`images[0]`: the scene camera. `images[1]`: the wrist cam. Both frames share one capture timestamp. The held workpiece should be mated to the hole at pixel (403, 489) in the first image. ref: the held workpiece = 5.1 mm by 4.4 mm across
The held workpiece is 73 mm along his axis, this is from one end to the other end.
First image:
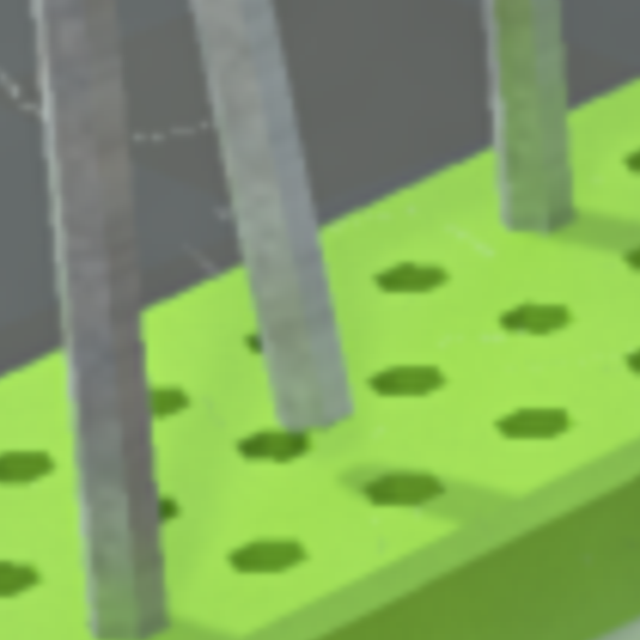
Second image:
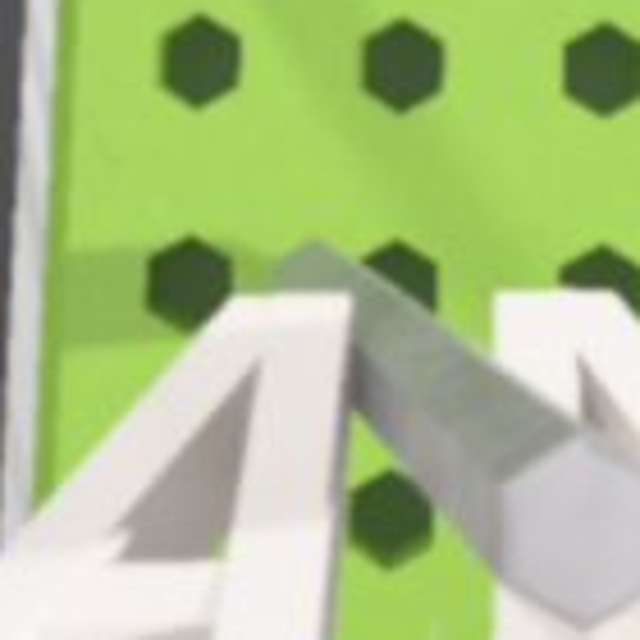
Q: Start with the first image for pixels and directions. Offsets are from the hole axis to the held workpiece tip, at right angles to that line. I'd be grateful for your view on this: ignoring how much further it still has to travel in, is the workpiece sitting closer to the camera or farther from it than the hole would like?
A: farther

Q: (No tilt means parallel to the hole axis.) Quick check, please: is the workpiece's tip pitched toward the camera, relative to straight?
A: Yes

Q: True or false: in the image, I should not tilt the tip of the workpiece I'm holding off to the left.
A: False

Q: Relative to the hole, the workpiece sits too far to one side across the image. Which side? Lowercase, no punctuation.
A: left
